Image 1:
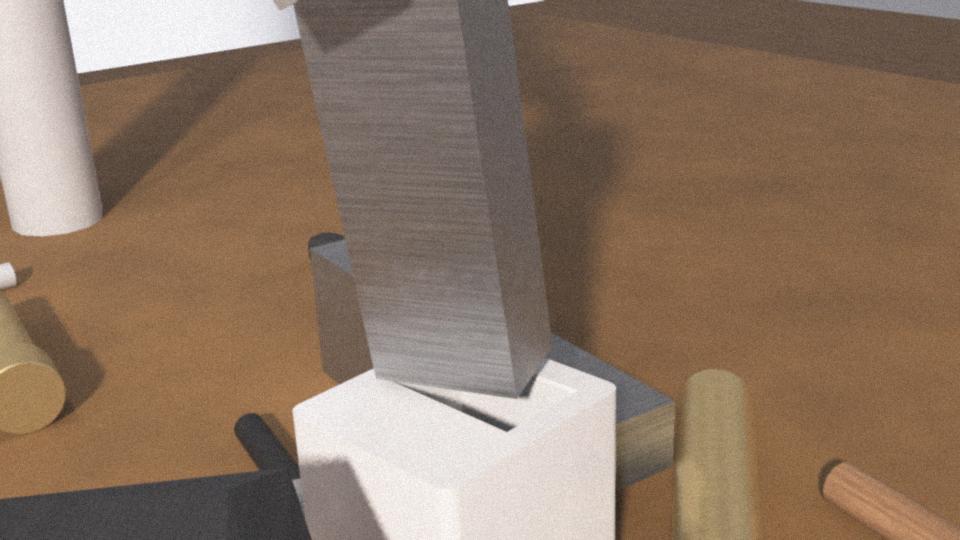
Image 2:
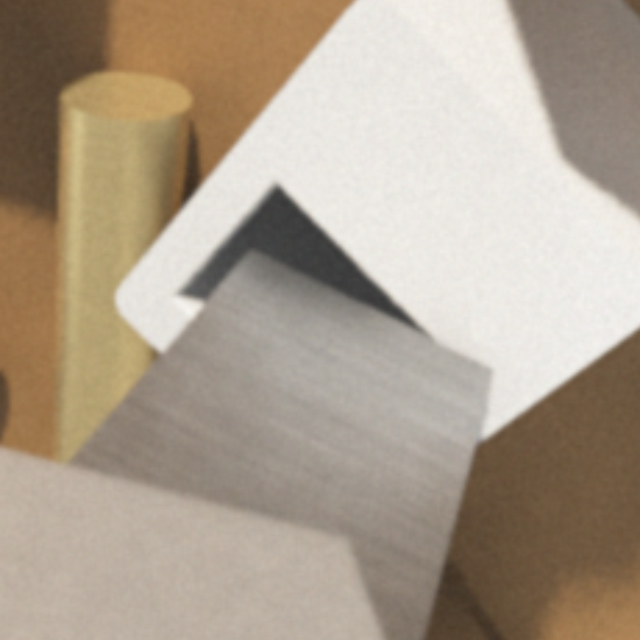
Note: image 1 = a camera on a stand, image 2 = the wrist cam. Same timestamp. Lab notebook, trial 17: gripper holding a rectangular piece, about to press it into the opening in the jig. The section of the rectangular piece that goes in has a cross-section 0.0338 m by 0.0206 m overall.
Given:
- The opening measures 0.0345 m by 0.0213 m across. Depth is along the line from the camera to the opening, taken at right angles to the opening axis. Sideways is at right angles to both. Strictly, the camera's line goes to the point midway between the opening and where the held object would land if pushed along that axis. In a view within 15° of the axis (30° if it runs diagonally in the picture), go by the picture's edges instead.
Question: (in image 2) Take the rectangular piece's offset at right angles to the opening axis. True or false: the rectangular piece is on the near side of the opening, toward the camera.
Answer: False

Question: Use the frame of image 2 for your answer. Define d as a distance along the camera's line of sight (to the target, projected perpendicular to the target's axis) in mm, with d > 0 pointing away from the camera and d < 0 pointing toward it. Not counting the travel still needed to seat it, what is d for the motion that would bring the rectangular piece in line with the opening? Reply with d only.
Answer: -1.1

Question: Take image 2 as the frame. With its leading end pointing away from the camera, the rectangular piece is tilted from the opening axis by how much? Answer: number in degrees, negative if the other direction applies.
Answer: 8

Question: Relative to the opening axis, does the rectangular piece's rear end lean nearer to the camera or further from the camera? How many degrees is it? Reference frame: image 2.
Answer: 8 degrees nearer

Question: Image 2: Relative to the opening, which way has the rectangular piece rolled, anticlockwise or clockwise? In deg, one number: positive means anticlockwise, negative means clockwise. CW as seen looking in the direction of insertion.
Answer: 19

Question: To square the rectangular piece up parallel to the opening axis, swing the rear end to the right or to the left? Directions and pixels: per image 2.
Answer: left

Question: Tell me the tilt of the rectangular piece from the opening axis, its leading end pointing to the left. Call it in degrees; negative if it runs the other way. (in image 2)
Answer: 2
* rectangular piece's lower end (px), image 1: (464, 362)
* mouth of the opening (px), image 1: (481, 385)
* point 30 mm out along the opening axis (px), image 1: (475, 257)
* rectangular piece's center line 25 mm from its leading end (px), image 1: (447, 263)
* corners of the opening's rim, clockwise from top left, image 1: (391, 379), (459, 346), (573, 390), (506, 430)
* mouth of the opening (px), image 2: (318, 338)
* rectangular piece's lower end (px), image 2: (335, 378)
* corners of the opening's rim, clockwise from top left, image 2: (276, 186), (470, 381), (354, 472), (176, 298)
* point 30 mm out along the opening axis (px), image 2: (238, 454)
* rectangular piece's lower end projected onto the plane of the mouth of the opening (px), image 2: (344, 364)
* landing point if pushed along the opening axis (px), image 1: (465, 378)

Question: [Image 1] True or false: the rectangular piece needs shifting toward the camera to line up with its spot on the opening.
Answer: True

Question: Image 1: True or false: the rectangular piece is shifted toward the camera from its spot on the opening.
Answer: False
